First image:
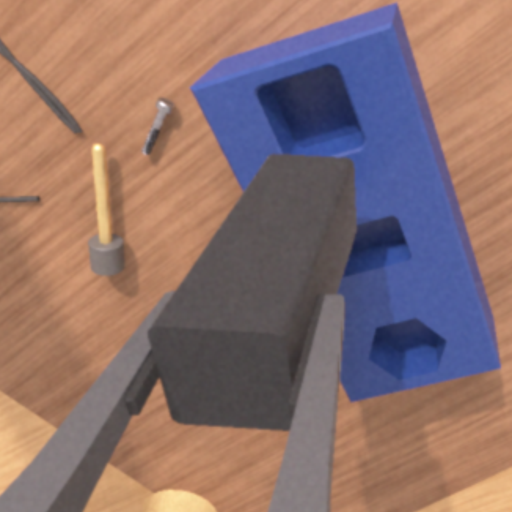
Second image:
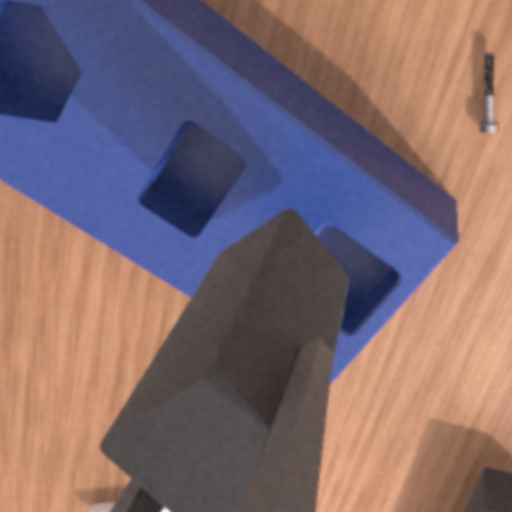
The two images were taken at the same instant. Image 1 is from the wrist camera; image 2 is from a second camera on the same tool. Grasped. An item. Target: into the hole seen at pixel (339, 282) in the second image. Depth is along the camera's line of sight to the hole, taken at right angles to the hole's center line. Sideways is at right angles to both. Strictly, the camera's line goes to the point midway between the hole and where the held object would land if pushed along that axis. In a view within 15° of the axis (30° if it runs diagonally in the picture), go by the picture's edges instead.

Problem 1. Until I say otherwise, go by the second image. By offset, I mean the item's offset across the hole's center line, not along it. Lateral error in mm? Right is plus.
-18.4 mm
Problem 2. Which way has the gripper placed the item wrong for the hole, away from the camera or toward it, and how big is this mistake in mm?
Toward the camera, 9.6 mm.
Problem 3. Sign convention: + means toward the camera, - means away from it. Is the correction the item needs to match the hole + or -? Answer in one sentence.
The correction is -.
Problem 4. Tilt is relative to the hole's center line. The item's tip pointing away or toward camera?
away
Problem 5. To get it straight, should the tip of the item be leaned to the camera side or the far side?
Lean it 3° to the camera side.
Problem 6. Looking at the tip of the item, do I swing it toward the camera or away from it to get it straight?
Toward
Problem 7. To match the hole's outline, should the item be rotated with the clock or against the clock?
against
